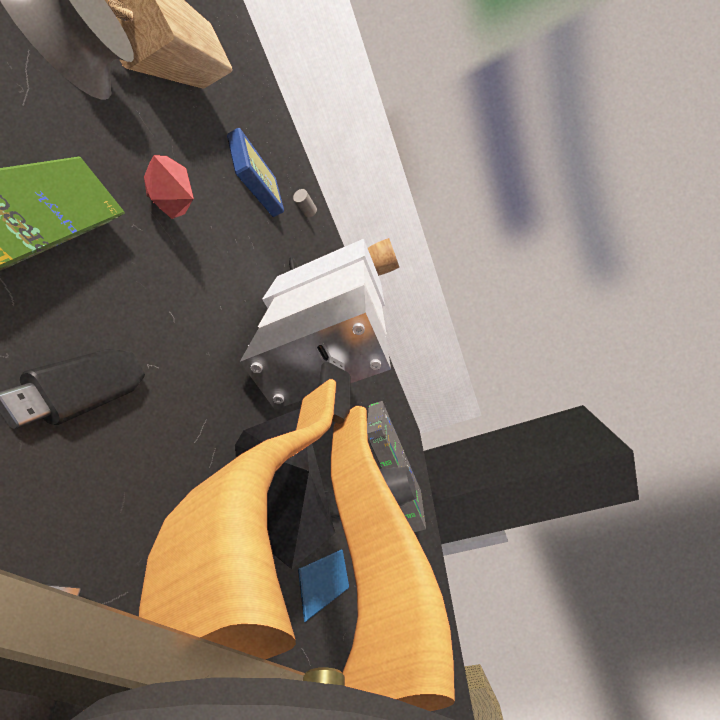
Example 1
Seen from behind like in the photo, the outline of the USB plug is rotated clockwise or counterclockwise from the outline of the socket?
counterclockwise
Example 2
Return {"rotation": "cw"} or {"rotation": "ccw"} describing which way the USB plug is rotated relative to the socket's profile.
{"rotation": "ccw"}
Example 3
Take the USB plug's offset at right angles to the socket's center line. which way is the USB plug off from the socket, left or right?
right
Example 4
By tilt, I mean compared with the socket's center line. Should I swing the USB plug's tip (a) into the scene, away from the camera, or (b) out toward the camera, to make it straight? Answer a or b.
a
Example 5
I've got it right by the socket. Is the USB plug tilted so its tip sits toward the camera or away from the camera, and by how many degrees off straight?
Tip toward the camera, 2°
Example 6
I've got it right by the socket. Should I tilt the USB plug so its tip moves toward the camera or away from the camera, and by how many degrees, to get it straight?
Tip away from the camera, 2°
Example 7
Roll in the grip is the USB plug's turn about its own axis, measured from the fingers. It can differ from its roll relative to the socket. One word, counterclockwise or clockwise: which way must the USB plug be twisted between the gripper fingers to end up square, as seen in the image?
clockwise
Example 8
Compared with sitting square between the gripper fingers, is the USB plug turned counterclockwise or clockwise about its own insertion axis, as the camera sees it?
Counterclockwise
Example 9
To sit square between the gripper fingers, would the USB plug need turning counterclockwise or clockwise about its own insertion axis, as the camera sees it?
Clockwise
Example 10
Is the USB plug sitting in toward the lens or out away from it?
out
